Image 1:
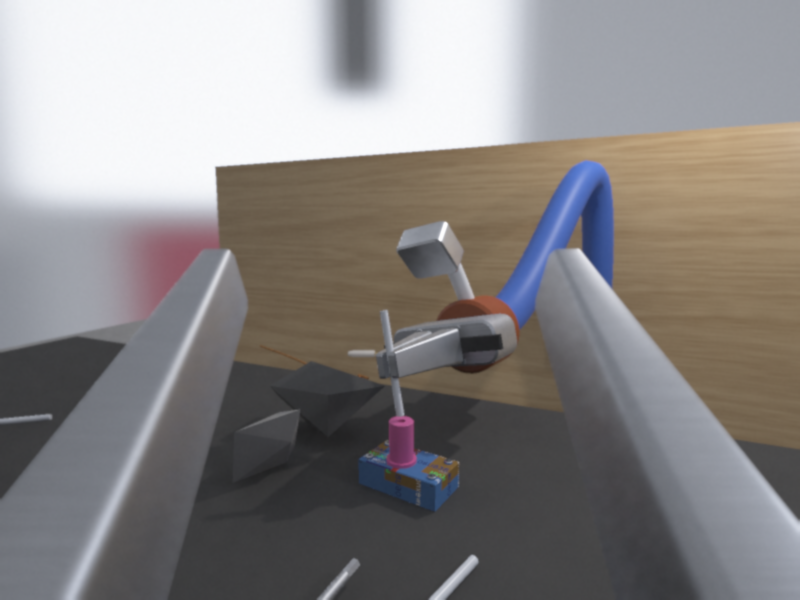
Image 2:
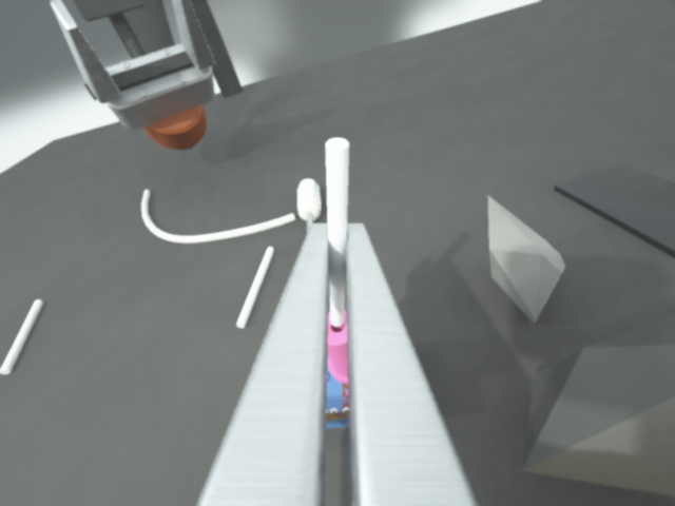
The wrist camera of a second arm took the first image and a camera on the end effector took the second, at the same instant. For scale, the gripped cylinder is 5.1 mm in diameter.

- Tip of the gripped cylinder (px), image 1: (400, 416)
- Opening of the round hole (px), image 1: (401, 420)
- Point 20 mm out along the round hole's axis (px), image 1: (401, 392)
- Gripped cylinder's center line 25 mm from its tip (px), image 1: (394, 379)
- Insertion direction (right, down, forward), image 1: [0.01, 0.99, 0.15]
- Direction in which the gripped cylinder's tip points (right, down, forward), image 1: [0.16, 0.99, -0.01]
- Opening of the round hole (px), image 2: (337, 326)
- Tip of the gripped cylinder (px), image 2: (337, 321)
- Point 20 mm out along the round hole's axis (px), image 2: (325, 293)
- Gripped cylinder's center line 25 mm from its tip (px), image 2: (337, 278)
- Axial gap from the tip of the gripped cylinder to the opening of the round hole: 3 mm
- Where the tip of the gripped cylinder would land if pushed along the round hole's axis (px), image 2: (339, 325)
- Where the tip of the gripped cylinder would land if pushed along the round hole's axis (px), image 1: (400, 420)
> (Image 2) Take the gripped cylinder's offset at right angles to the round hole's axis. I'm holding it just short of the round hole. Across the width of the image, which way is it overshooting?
To the right.
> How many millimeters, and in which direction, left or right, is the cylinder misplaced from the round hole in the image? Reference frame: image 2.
1 mm, right
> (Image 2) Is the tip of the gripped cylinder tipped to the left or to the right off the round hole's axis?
Left
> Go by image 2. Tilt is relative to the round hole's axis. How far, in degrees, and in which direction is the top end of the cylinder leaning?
11.1° to the right
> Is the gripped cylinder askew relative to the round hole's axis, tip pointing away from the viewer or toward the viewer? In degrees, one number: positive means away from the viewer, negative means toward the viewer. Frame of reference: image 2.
6.2
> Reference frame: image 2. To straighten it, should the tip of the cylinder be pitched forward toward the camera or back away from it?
The tip should be pitched forward toward the camera.
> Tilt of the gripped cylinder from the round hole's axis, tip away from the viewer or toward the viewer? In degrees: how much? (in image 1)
8.9 degrees toward
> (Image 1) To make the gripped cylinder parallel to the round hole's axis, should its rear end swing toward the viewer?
Yes
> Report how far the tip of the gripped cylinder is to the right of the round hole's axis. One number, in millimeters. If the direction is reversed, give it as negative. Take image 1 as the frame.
-1
